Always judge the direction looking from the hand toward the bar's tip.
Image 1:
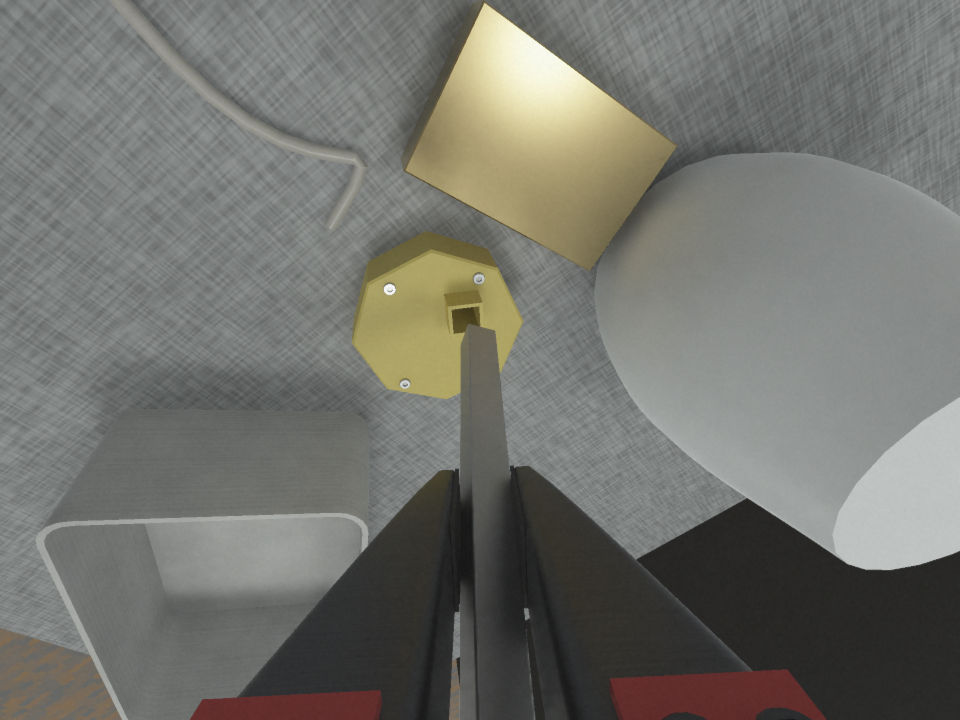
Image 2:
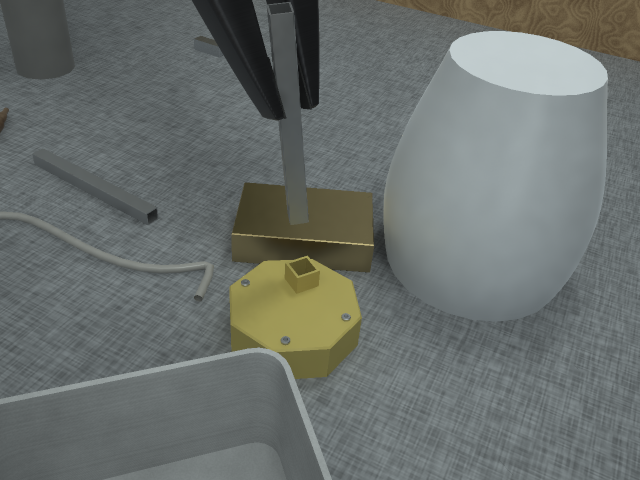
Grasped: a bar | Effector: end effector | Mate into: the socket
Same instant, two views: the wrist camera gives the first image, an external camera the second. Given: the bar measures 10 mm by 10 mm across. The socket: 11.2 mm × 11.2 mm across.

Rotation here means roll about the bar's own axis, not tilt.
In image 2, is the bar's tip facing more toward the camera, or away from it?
away

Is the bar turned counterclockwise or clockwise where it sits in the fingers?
clockwise

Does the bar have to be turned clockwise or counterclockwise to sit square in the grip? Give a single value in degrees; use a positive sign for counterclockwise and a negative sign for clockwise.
20
